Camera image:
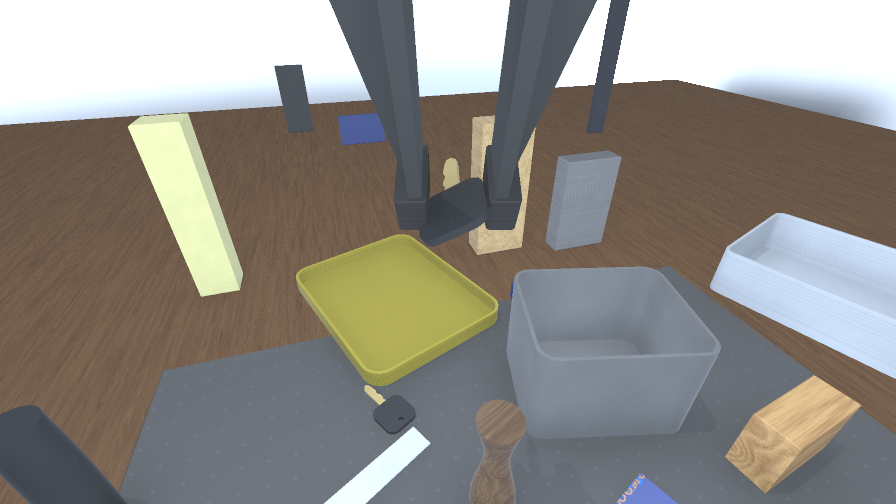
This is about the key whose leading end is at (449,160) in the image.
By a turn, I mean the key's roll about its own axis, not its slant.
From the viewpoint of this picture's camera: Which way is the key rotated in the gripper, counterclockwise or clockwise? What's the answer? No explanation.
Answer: Counterclockwise
